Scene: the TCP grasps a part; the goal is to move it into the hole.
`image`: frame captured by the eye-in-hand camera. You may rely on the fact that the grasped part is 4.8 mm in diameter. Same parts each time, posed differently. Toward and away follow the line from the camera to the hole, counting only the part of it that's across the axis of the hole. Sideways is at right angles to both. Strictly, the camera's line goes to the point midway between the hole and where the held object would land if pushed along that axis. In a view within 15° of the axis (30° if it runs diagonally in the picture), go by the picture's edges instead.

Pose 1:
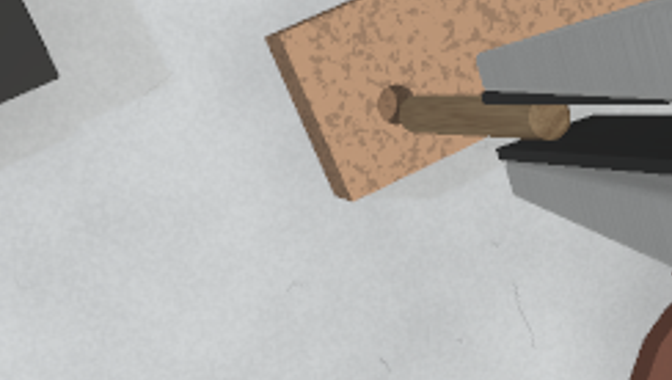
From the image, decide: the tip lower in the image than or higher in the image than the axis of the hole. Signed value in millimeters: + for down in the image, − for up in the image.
1.2
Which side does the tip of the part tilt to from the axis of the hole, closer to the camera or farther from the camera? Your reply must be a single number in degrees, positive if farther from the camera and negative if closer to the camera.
-4
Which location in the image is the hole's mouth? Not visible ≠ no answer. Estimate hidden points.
(396, 104)

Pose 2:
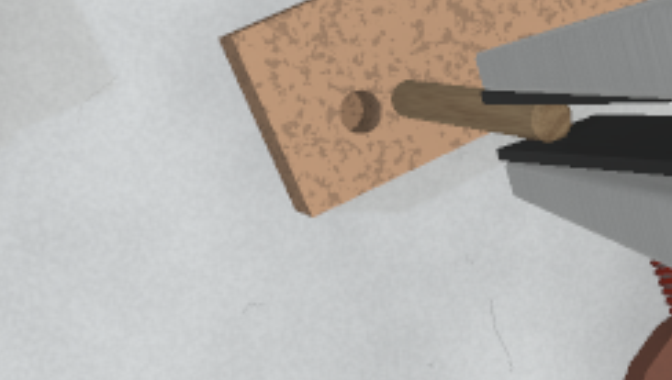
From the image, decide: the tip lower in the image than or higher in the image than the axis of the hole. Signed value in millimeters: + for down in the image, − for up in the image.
-2.2
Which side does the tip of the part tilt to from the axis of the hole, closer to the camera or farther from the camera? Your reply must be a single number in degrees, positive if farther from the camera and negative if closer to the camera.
-6
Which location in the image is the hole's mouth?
(360, 112)

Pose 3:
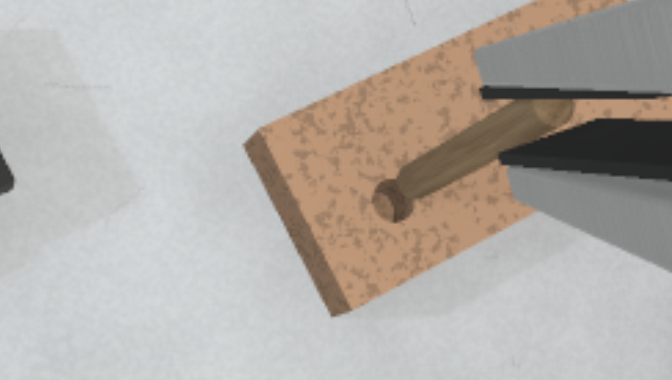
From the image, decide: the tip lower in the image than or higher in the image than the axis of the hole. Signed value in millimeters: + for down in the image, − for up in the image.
-0.8
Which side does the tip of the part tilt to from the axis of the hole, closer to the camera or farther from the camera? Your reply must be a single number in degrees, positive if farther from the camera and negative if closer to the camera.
-5
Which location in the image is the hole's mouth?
(393, 200)

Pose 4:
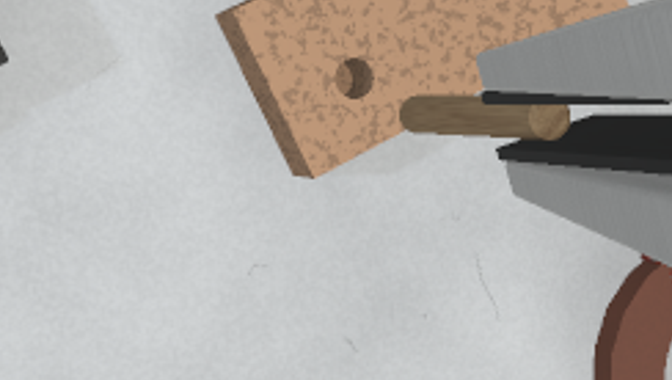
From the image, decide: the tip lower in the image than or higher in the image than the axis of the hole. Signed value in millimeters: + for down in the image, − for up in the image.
4.9
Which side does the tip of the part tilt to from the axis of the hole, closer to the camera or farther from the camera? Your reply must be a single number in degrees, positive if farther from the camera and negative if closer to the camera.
0
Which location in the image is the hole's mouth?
(354, 78)

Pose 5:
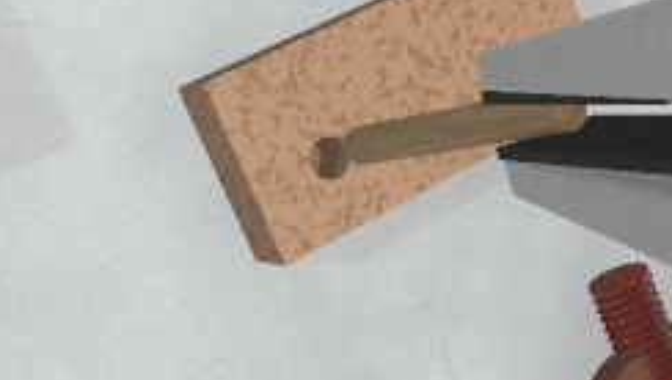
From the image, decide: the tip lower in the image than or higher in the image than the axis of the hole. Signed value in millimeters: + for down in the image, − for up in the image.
-1.4
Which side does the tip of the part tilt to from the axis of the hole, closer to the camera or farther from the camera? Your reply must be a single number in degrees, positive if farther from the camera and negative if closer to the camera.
-10
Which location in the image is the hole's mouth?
(329, 158)

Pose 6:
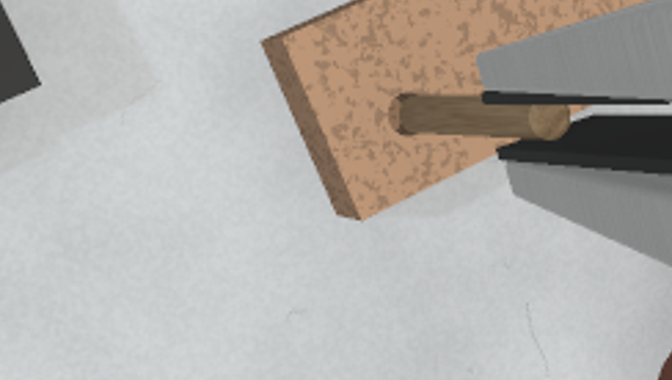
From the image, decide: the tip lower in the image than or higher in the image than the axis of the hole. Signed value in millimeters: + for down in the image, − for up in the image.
0.0
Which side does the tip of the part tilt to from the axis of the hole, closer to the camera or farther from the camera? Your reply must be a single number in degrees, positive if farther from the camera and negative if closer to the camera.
0
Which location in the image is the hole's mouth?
(408, 114)

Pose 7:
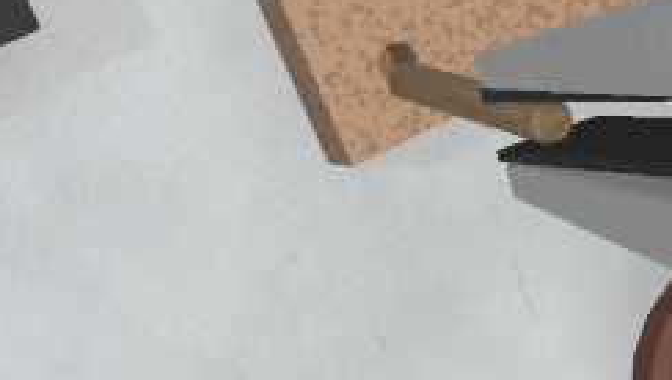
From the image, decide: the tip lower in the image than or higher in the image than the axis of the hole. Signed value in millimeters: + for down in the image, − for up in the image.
2.2
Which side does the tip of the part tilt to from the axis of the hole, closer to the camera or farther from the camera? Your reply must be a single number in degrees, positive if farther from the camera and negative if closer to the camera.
-2
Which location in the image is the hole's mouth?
(398, 63)

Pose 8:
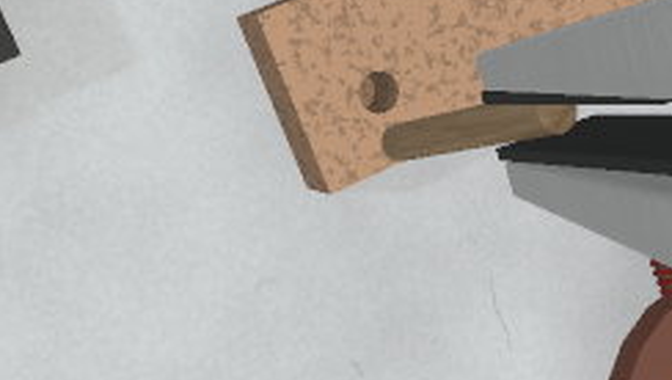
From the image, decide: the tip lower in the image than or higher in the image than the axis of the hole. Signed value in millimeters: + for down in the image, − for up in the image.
6.4
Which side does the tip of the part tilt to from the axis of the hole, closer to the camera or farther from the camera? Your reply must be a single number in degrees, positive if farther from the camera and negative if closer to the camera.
-4
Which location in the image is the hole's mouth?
(378, 92)
